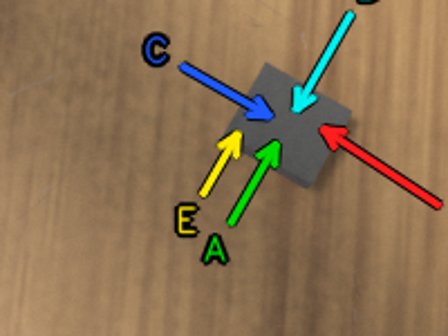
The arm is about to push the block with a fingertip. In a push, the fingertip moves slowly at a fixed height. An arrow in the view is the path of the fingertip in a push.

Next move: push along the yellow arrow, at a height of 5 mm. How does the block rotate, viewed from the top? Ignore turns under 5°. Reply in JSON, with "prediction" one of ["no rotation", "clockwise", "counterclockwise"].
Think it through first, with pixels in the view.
The push goes from (203, 193) to (237, 134).
In the view, it goes mostly up.
The center of mass is at (286, 126).
The push's line passes left of the center of mass.
Pushing up, left of the center of mass, turns it clockwise.
Answer: {"prediction": "clockwise"}
